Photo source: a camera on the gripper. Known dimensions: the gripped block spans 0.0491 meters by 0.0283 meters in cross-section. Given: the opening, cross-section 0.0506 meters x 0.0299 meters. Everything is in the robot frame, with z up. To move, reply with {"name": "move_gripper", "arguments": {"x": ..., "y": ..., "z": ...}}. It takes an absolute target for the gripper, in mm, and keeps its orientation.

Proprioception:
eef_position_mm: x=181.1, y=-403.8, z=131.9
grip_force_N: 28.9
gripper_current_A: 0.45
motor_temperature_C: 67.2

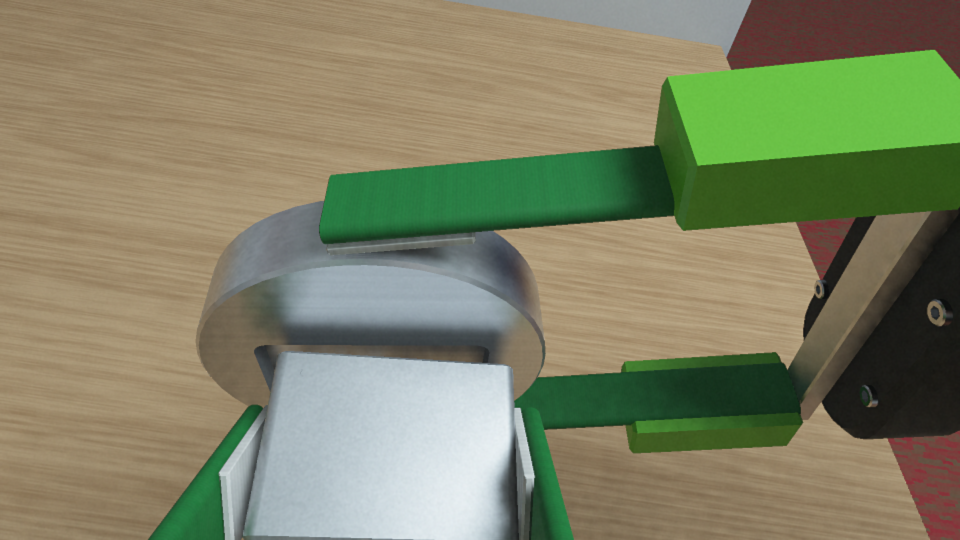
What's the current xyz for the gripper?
x=181.1, y=-403.8, z=131.9
